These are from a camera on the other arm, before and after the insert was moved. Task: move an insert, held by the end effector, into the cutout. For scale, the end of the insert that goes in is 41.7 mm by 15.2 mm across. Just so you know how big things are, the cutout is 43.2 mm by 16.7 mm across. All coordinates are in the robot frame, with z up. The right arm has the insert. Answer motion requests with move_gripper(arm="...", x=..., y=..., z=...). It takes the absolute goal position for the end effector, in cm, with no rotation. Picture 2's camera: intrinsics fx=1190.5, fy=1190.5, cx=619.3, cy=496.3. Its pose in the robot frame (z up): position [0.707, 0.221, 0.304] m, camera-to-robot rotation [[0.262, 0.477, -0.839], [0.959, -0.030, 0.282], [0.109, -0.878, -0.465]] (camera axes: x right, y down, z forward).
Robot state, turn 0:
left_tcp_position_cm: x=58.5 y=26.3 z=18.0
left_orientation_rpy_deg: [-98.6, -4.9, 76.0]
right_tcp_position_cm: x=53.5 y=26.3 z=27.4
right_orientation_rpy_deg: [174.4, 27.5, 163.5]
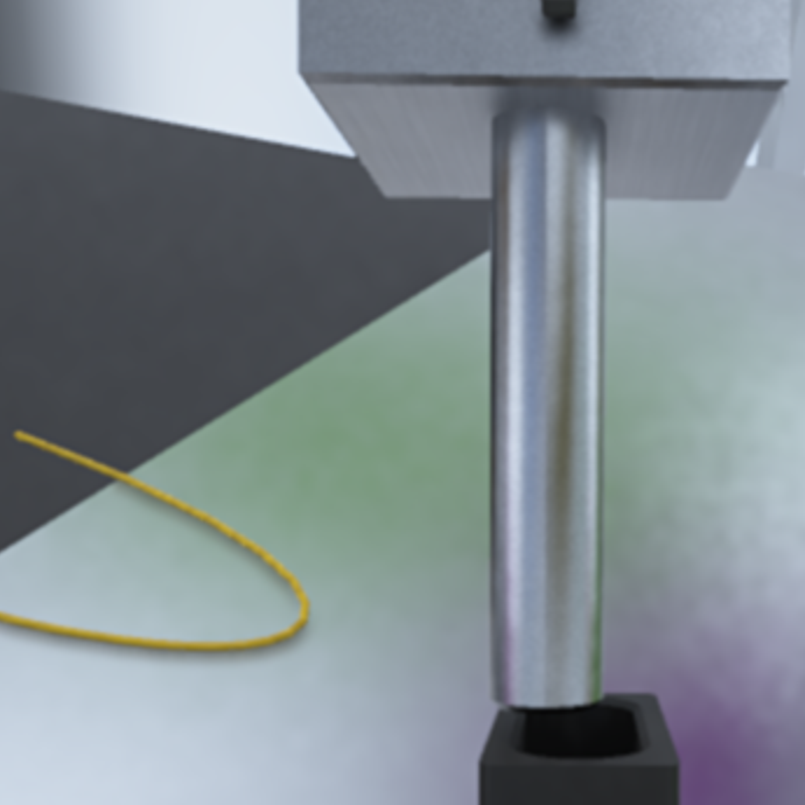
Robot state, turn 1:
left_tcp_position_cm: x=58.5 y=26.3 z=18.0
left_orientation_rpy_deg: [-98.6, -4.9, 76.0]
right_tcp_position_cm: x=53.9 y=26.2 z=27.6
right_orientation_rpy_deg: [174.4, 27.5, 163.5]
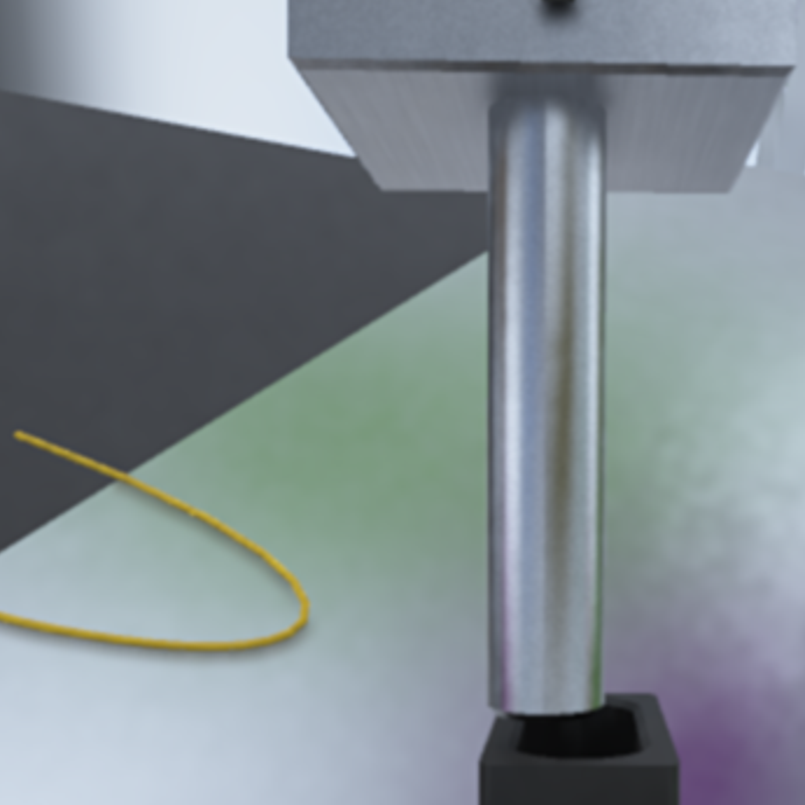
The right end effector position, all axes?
x=53.9 y=26.2 z=27.6
